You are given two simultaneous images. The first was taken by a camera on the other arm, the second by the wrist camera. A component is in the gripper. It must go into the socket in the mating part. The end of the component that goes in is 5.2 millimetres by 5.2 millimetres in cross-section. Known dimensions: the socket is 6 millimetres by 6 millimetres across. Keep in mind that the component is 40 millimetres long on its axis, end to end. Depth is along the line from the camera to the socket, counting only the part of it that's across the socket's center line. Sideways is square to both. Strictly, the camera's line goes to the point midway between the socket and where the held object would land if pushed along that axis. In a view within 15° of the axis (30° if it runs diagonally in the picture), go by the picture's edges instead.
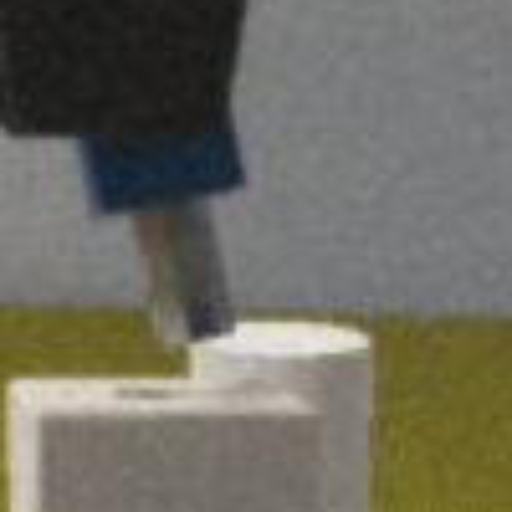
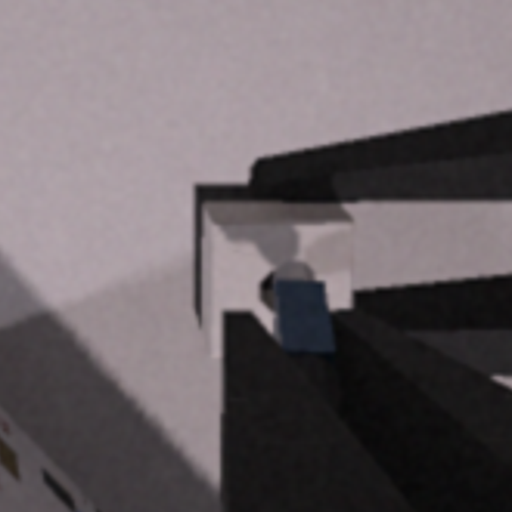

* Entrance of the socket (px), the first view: (155, 393)
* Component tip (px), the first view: (198, 341)
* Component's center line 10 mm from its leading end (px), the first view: (168, 204)
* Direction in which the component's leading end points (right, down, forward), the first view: [0.20, 0.98, -0.06]
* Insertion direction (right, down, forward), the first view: [0.01, 1.00, 0.05]
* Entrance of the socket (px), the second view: (282, 290)
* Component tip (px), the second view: (293, 278)
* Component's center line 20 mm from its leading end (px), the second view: (302, 361)
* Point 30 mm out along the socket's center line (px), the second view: (327, 374)
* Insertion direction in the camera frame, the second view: [-0.02, -0.19, 0.98]
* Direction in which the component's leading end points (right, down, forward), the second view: [0.09, -0.38, 0.92]
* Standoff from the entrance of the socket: 3.7 mm
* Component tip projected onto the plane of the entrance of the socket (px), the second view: (288, 269)
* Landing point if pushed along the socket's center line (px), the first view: (198, 394)
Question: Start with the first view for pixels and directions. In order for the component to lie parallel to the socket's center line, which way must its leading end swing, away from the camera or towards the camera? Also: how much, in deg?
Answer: Away, 5°
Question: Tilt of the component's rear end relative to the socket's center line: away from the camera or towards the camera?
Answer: Away
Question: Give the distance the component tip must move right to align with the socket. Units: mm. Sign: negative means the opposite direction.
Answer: -3.0
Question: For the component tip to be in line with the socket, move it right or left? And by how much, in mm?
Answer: Left, 3.0 mm
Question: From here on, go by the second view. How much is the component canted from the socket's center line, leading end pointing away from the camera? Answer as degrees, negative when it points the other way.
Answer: -7
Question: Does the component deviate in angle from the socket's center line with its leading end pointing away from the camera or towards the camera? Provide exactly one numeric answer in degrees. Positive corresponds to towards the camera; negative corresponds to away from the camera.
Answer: +7
